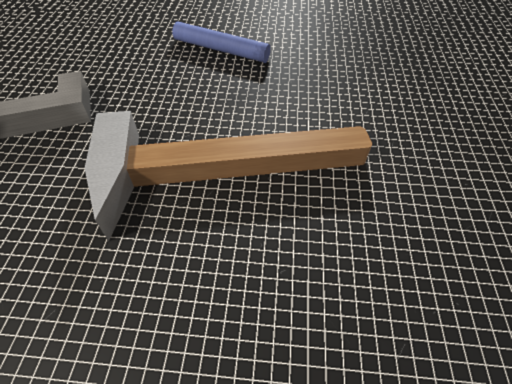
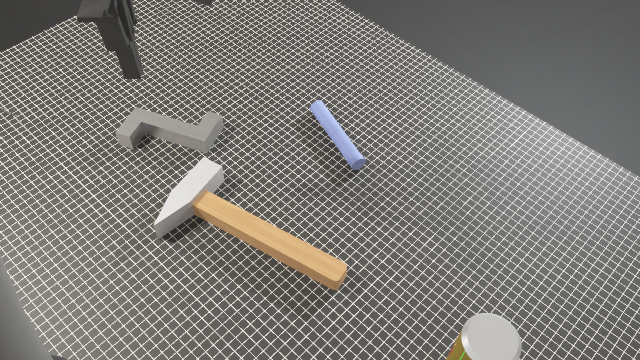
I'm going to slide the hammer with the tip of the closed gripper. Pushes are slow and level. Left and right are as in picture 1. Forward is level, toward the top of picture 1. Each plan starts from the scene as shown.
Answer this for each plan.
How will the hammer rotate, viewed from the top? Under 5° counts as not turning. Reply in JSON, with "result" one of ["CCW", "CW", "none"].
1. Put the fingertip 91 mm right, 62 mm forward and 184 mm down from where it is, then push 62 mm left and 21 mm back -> {"result": "CCW"}
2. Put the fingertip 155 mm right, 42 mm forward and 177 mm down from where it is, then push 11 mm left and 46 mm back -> {"result": "CW"}
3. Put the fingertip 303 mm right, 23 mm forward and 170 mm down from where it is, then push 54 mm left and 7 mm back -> {"result": "none"}
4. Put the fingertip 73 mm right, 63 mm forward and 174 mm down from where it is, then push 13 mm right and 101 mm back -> {"result": "CW"}
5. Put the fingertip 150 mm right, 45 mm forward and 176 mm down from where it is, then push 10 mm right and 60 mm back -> {"result": "CW"}
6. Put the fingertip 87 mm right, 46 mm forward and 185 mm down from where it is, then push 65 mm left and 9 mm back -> {"result": "CCW"}
